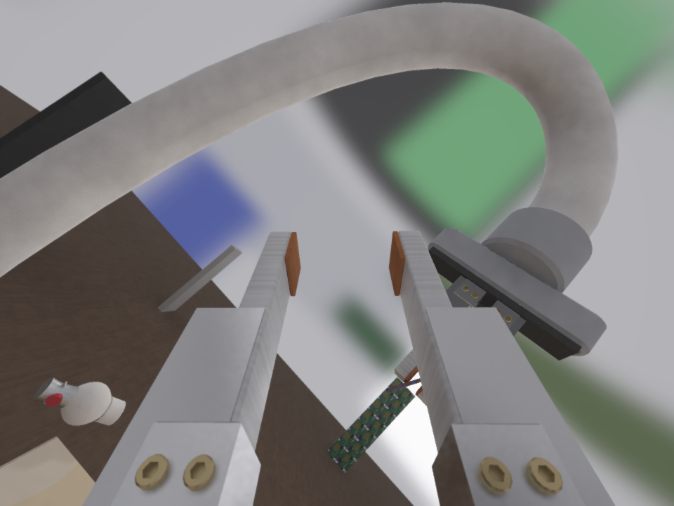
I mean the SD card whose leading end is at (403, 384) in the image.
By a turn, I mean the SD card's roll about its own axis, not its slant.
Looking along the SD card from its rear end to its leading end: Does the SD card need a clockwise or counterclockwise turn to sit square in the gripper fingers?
clockwise
